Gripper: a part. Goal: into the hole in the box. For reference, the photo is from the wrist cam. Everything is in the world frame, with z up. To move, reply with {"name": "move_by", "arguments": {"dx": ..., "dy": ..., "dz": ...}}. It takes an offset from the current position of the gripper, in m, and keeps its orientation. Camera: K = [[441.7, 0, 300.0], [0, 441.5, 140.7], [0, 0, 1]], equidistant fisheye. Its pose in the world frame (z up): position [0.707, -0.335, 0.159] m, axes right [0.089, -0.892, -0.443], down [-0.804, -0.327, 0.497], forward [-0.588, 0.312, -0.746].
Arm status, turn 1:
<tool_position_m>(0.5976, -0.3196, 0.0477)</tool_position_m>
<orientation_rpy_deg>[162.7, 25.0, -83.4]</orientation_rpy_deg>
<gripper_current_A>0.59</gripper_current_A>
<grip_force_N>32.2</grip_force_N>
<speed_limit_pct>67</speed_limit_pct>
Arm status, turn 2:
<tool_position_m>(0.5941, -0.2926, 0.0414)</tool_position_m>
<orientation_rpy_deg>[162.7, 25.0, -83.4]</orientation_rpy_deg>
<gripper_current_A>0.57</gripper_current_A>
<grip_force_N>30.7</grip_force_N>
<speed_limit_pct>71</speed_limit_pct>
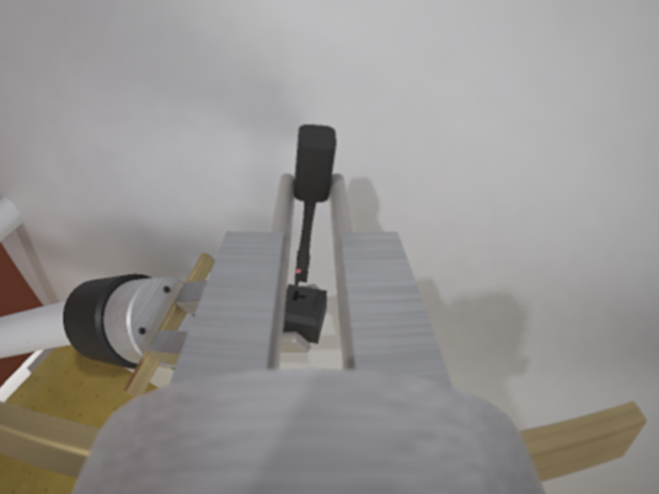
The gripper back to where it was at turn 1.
{"name": "move_by", "arguments": {"dx": 0.0035, "dy": -0.0270, "dz": 0.0063}}
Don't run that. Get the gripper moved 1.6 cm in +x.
{"name": "move_by", "arguments": {"dx": 0.0160, "dy": 0.0000, "dz": 0.0000}}
